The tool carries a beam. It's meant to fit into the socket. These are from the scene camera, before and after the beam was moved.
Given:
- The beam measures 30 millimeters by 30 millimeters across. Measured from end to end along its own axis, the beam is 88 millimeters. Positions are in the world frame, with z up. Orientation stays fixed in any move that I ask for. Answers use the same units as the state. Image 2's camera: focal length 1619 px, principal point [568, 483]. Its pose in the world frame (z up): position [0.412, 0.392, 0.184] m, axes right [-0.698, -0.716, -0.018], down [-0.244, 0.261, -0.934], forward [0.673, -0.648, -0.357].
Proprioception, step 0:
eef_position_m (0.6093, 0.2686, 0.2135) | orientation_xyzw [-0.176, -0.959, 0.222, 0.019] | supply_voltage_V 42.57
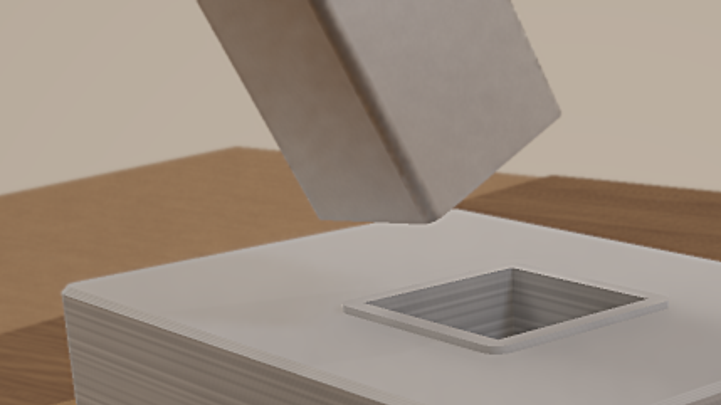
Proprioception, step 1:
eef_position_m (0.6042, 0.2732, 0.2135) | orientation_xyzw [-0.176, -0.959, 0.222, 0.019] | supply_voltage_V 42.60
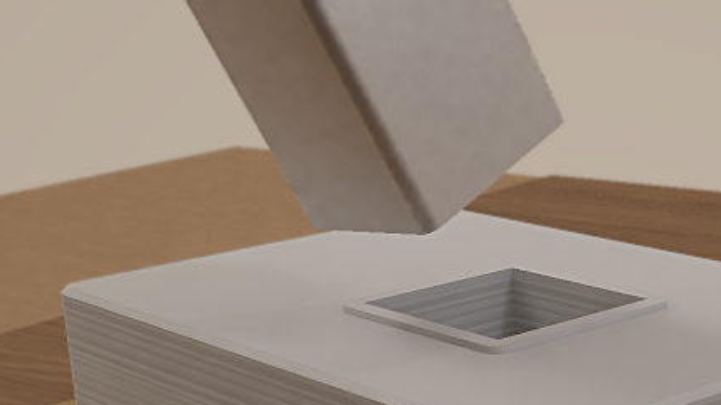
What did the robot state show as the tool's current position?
(0.6042, 0.2732, 0.2135)
